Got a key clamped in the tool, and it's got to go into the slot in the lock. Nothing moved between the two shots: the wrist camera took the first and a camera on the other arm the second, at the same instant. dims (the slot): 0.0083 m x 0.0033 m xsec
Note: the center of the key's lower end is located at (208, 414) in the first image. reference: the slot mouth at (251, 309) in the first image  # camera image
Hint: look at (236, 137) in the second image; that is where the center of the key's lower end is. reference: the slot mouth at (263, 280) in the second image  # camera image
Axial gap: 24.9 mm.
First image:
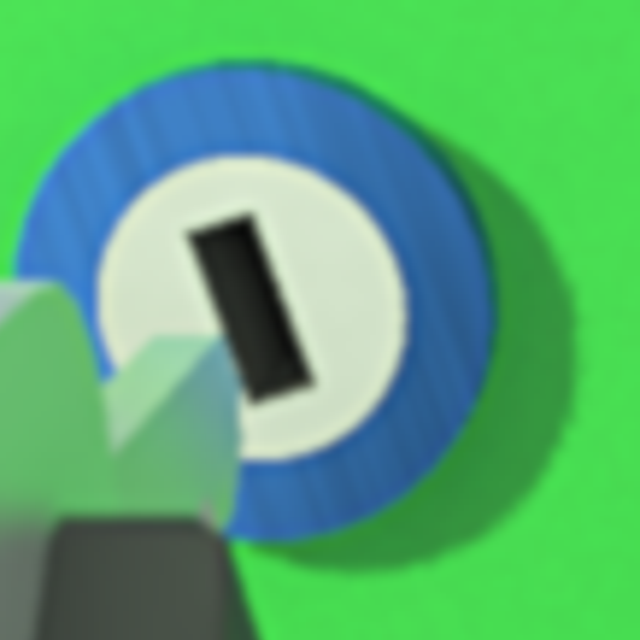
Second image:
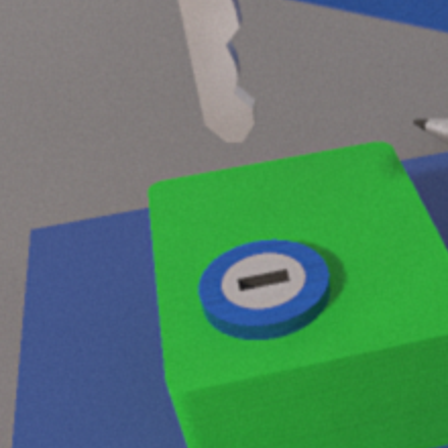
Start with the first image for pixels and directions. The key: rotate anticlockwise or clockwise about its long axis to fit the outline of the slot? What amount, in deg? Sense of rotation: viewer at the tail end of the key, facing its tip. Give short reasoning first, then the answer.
Across its tip, its midline runs from (176, 414) to (241, 414)
Matched to the slot, that would run from (178, 423) to (239, 404)
So it's rolled about 17° clockwise
Answer: Anticlockwise, 17°

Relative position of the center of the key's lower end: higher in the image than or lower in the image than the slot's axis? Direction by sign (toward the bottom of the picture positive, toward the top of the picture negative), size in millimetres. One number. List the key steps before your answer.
Tip at (208, 414), slot at (251, 309)
Gap along the axis ≈ 24.9 mm
Pushed straight in, it lands at (313, 289)
Its miss has a component of 20.5 px toward the top of the picture
Scale that way ≈ 22.3 px/mm
Offset = 20.5 / 22.3 = 0.9 mm
Answer: -0.9

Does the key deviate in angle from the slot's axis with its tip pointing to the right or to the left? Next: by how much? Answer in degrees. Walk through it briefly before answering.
Tip at (208, 414)
30 mm back along its center line: (33, 623)
If it were straight, that would be at (33, 623)
The difference has a component of 0.0 px to the left
At about 31.32 px/mm, that's 0.0 / 31.32 = 0.0 mm
Its tail end leans asin(0.0 / 30) = 0° that way
Answer: 0°
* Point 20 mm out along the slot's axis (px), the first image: (163, 409)
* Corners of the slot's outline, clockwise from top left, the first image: (183, 231), (253, 209), (319, 386), (249, 408)
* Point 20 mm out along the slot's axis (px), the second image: (244, 177)
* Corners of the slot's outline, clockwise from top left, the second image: (236, 278), (287, 268), (290, 281), (239, 291)
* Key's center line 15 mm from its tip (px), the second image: (217, 39)
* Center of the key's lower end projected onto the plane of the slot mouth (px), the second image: (260, 269)

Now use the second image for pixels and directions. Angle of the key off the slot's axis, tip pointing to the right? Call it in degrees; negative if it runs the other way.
0

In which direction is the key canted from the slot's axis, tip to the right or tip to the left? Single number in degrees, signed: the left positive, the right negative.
0
